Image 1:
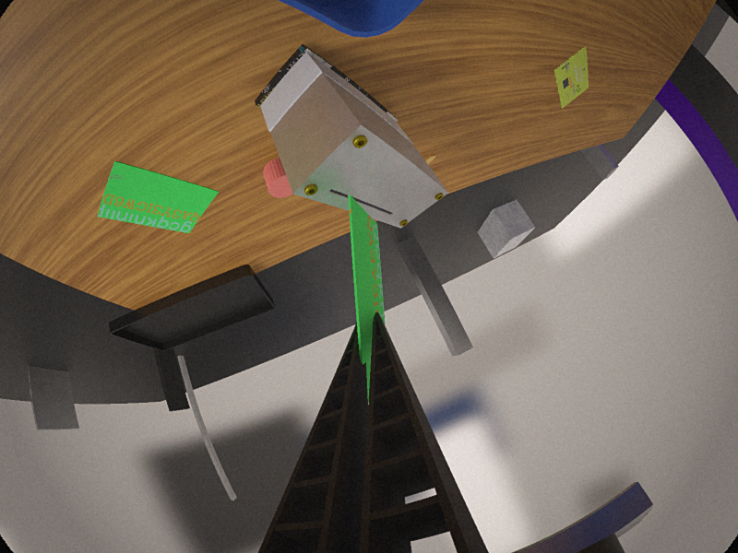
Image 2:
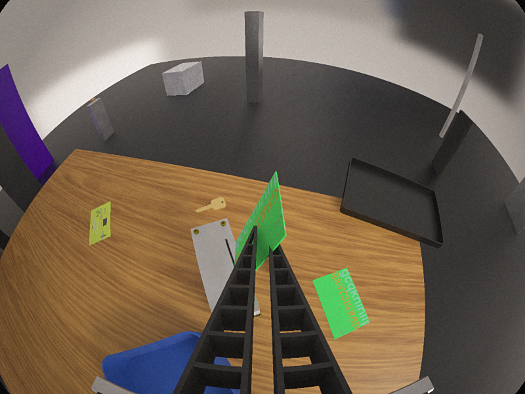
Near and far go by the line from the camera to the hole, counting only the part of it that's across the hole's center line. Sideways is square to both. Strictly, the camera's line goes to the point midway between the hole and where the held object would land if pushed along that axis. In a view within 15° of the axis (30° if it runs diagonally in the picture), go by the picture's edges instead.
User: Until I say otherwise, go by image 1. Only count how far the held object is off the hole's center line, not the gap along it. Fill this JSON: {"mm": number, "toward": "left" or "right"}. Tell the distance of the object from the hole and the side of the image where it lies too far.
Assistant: {"mm": 2, "toward": "left"}
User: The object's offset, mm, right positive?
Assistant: -2 mm
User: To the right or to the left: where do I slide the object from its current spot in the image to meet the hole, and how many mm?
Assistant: To the right, 2 mm
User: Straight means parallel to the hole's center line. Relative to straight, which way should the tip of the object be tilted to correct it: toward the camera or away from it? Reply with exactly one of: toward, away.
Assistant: away
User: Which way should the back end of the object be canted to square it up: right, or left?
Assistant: It should be canted right.
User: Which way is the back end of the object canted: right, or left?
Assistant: It's canted left.
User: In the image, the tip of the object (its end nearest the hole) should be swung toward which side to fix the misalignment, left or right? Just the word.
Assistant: left
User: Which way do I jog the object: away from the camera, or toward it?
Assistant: away
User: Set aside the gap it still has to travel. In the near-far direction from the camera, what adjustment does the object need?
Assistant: Move it farther from the camera.
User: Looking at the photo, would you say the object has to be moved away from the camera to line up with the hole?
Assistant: Yes
